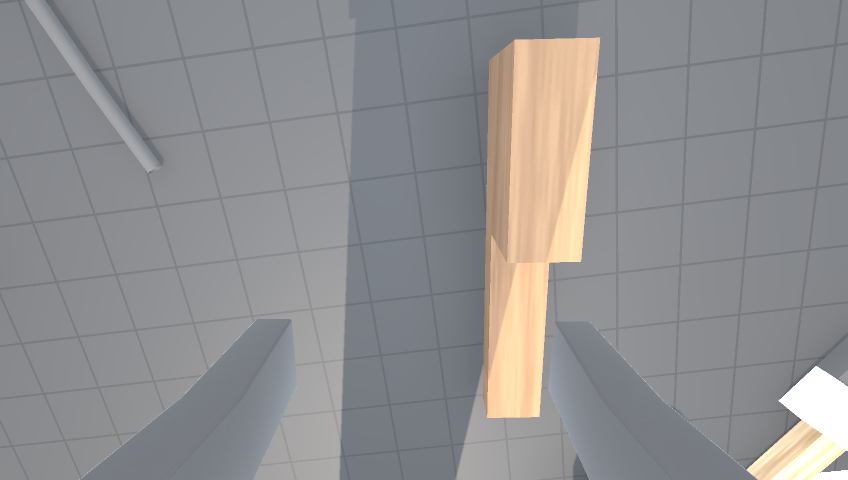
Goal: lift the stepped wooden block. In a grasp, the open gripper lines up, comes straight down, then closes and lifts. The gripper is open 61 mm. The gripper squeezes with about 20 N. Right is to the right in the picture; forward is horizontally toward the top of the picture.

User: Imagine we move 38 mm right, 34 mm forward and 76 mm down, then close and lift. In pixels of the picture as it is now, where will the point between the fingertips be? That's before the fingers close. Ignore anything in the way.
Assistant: (523, 170)

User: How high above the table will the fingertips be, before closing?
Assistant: 32 mm

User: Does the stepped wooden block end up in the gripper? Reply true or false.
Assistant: true
